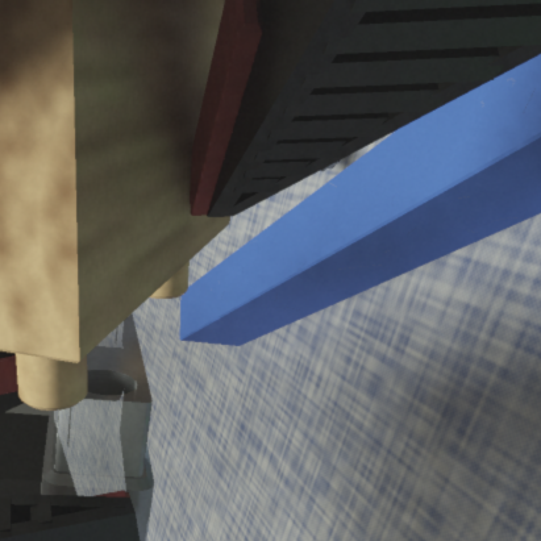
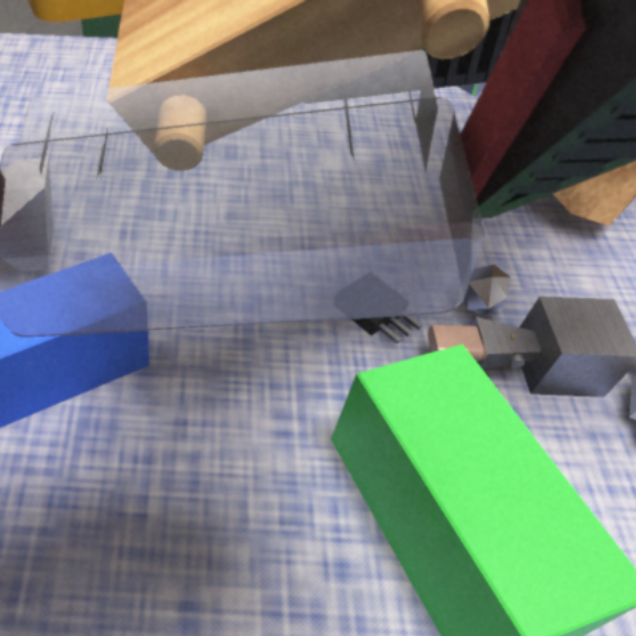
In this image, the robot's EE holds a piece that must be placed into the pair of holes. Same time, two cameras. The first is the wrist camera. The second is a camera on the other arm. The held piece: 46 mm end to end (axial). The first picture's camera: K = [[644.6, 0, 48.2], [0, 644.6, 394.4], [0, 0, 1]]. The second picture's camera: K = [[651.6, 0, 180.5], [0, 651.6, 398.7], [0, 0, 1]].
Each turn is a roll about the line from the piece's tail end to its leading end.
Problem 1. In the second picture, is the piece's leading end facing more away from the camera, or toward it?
toward

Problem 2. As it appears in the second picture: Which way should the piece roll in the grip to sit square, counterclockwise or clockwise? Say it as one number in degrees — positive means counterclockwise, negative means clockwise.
-23

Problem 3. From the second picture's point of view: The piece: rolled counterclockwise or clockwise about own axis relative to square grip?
counterclockwise
